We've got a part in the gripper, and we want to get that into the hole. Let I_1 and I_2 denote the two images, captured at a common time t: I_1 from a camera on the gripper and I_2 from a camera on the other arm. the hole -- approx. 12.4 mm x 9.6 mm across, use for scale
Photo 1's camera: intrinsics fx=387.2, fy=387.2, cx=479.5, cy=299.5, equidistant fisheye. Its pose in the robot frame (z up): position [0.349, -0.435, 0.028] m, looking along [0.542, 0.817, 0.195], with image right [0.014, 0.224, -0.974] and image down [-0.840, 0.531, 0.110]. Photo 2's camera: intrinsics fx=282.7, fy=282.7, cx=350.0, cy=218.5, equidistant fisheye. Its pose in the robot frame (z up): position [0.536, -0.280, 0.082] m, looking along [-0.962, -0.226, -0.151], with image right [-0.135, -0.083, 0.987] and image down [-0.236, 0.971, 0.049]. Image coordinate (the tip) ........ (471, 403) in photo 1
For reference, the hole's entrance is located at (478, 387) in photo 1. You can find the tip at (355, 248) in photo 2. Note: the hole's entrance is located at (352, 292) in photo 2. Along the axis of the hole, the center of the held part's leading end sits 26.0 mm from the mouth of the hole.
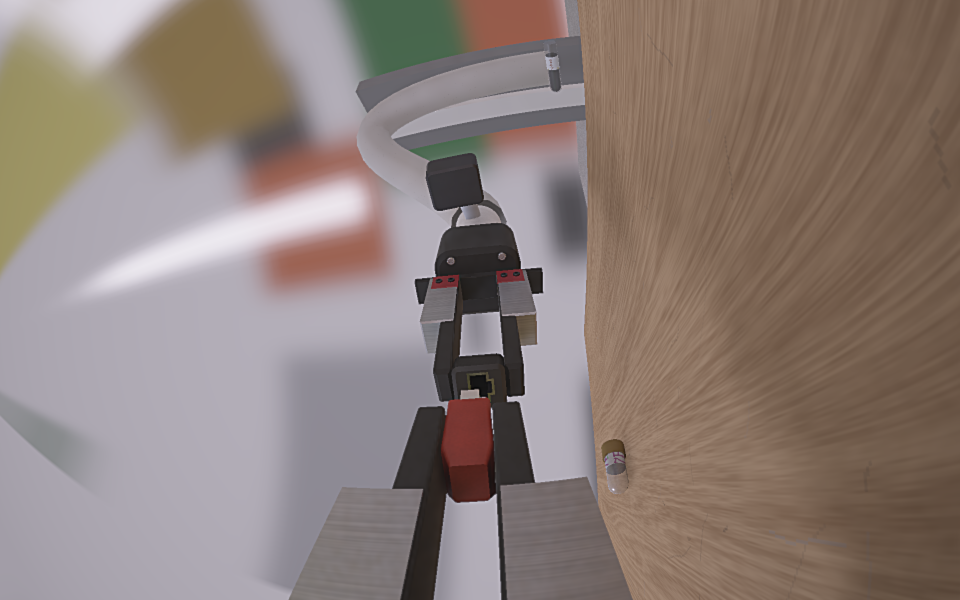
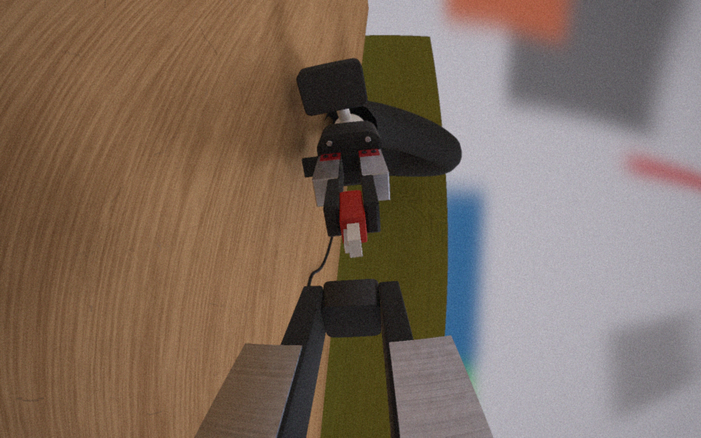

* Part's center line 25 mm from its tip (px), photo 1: (470, 435)
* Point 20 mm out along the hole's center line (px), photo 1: (477, 407)
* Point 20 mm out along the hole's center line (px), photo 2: (352, 263)
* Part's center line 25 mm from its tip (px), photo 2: (353, 221)
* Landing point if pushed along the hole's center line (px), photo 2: (355, 285)
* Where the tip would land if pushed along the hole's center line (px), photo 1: (474, 378)
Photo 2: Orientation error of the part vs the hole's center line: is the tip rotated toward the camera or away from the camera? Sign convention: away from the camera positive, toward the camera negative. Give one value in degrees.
1
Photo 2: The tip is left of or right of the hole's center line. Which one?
Right
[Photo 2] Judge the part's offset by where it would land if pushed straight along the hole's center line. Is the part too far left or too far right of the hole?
right
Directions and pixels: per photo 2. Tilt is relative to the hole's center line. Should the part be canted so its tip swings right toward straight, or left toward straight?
Left
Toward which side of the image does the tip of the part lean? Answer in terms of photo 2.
Right
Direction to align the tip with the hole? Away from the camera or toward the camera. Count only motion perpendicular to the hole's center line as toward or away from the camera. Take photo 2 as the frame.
Away
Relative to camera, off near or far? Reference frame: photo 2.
Near
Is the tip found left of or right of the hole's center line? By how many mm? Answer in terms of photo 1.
Left, 2.5 mm
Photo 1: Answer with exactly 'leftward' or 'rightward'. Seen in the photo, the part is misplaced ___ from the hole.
leftward
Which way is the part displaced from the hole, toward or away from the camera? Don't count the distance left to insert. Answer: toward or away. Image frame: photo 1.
toward
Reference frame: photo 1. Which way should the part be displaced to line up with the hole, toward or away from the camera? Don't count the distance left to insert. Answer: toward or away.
away
